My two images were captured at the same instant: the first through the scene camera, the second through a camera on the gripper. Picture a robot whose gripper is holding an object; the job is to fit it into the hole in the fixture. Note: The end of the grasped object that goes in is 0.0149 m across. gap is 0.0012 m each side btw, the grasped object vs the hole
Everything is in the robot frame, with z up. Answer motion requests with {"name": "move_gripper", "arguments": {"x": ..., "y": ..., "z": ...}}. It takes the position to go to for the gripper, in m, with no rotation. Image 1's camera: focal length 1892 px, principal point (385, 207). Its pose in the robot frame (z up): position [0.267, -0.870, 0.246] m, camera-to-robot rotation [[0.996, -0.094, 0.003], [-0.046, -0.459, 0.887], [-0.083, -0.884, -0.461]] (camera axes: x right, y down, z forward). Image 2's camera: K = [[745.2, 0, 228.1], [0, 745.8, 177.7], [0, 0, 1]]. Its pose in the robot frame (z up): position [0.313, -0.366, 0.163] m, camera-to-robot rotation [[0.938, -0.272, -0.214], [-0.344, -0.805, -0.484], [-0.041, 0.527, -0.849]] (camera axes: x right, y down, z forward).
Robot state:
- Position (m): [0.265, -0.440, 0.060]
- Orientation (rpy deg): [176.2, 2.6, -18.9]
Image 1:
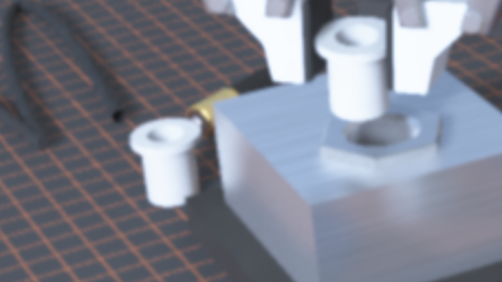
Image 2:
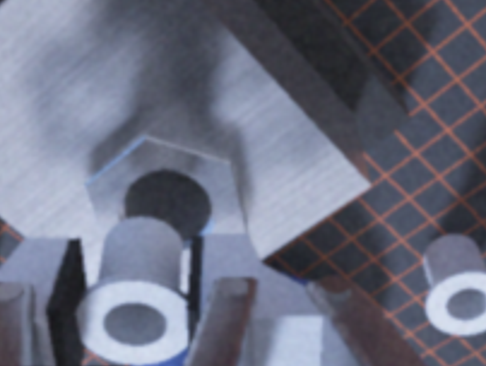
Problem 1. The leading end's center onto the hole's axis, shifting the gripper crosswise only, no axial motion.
{"name": "move_gripper", "arguments": {"x": 0.270, "y": -0.439, "z": 0.060}}
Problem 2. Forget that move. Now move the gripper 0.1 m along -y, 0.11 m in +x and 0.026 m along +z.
{"name": "move_gripper", "arguments": {"x": 0.375, "y": -0.540, "z": 0.086}}
